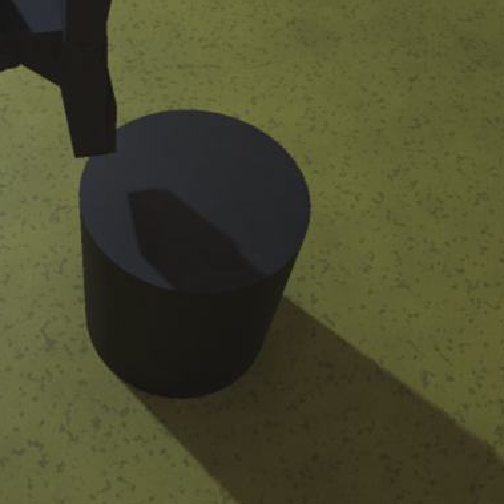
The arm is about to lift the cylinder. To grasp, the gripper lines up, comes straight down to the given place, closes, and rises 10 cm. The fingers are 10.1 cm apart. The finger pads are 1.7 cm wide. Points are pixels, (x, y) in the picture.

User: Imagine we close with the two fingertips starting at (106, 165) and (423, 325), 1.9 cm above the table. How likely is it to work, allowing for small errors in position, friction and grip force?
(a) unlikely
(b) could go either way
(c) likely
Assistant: b
